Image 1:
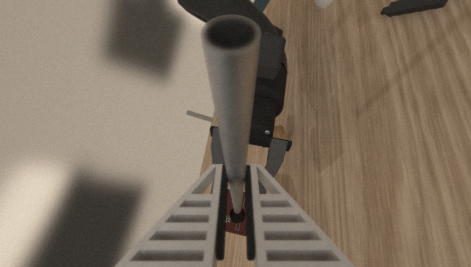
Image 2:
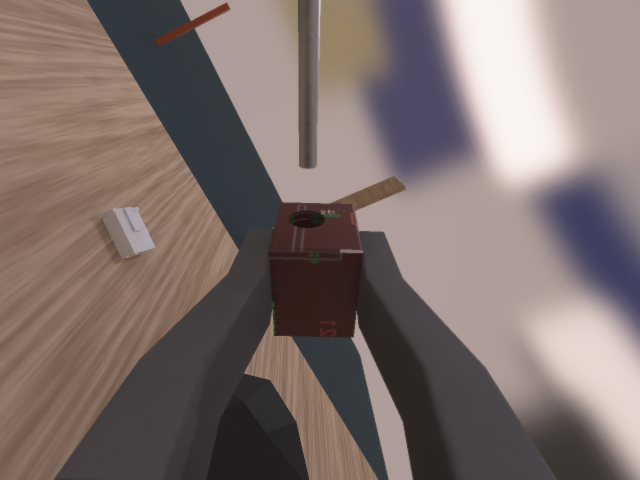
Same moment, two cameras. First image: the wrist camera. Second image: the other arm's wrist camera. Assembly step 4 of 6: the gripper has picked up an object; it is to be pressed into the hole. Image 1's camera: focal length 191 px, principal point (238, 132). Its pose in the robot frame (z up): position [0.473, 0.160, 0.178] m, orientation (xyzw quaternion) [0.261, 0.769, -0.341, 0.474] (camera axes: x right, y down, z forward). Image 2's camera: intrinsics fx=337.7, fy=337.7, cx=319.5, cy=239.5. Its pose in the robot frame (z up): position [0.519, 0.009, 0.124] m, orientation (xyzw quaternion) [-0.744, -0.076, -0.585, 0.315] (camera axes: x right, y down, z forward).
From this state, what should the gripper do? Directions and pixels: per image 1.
It's lined up and straight, so push it straight in.
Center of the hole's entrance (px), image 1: (237, 214)
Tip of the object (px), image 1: (237, 209)
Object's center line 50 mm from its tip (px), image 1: (237, 198)
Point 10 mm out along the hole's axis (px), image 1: (237, 213)
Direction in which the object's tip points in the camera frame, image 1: [0.00, 0.47, 0.88]
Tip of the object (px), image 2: (307, 165)
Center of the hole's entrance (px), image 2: (306, 218)
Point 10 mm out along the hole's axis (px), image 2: (307, 192)
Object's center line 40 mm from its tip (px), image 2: (309, 10)
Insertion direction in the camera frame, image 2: [-0.03, 0.86, 0.52]
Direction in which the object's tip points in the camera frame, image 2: [-0.03, 0.86, 0.52]
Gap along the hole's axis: 19.5 mm
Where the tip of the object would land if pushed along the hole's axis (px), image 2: (307, 221)
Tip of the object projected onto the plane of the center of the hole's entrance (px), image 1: (237, 212)
